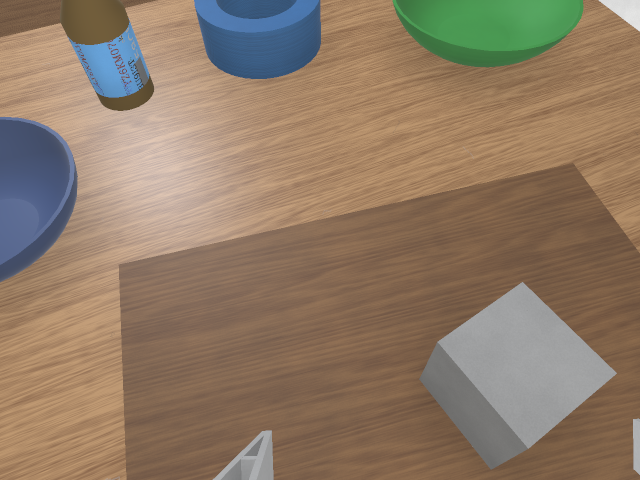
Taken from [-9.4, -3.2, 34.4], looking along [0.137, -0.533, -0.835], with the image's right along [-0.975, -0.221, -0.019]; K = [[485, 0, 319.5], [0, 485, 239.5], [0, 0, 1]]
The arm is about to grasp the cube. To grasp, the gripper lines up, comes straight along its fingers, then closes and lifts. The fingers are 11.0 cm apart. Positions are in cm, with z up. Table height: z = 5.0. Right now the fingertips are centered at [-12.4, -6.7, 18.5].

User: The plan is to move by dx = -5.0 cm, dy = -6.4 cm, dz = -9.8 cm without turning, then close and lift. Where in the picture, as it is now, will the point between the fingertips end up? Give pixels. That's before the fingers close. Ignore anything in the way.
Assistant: [519, 380]

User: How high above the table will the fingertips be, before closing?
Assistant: 3.7 cm

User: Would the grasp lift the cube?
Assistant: Yes.

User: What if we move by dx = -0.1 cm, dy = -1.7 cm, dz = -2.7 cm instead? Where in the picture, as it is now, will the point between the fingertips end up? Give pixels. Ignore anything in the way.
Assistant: [444, 416]

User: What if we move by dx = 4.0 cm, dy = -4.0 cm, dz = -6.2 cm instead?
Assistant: [345, 366]

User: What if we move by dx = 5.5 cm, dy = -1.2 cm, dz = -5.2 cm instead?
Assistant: [297, 414]

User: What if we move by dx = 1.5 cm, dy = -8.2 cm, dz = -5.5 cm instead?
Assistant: [410, 289]

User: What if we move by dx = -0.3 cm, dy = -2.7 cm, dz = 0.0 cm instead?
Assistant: [468, 365]

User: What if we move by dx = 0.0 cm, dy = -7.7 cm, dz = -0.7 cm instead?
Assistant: [463, 251]

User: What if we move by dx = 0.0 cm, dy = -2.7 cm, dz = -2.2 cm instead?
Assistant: [446, 384]

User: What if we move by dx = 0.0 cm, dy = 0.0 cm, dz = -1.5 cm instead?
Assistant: [443, 458]
